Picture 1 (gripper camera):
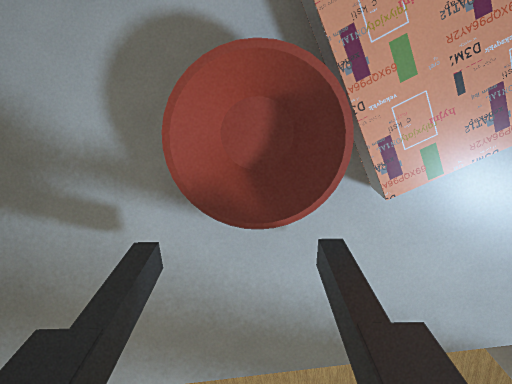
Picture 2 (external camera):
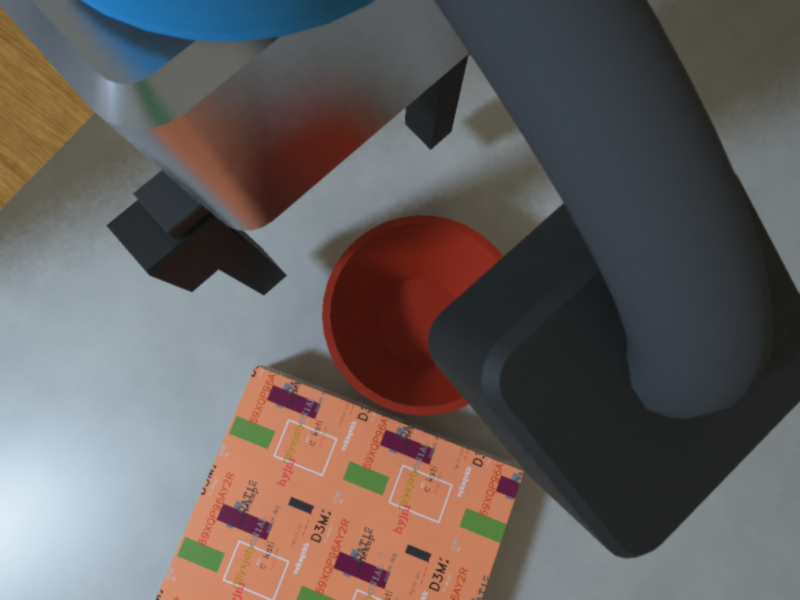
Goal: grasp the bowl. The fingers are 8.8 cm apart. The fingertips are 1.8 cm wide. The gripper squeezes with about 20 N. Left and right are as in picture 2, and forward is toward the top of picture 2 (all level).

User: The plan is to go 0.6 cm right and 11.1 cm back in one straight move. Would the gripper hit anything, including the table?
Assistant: Yes
